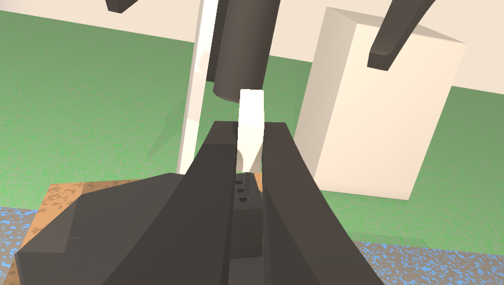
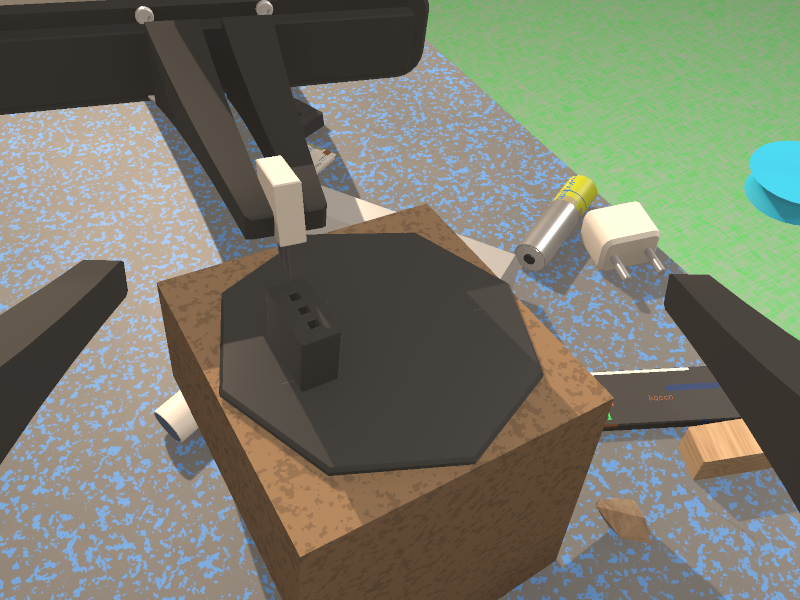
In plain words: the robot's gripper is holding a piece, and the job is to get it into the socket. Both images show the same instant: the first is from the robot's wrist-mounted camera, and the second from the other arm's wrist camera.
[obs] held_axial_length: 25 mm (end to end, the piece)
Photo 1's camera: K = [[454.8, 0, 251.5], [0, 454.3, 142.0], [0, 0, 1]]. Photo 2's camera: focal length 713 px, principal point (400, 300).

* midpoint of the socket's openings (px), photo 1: (241, 190)
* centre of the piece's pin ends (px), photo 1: (246, 181)
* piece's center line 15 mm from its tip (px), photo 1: (249, 138)
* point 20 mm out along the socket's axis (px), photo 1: (242, 129)
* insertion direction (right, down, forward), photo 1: [-0.02, 0.91, 0.42]
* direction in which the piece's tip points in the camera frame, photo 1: [-0.05, 0.79, 0.61]
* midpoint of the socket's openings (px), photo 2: (303, 309)
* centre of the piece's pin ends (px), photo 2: (288, 267)
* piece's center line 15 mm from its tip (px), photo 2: (282, 211)
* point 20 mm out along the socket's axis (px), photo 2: (304, 246)
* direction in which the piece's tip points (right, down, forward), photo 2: [0.01, 0.84, 0.55]
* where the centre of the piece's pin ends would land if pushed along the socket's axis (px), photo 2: (288, 290)
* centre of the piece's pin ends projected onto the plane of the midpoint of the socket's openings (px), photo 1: (246, 203)
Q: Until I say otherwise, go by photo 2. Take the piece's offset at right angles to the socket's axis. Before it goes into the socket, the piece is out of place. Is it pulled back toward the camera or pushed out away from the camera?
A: Pushed out
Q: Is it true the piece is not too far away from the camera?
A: No
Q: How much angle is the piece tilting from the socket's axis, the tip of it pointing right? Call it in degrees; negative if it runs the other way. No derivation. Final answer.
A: 6
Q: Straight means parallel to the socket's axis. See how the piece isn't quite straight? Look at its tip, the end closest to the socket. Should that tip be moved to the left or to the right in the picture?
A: Left
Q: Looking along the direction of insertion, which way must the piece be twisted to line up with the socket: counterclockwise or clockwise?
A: counterclockwise
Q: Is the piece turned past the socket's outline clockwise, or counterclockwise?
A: clockwise
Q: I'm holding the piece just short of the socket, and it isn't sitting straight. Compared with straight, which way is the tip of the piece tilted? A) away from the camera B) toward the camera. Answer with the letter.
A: B
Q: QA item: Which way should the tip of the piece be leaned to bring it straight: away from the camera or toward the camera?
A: The tip should be leaned 12° away from the camera.
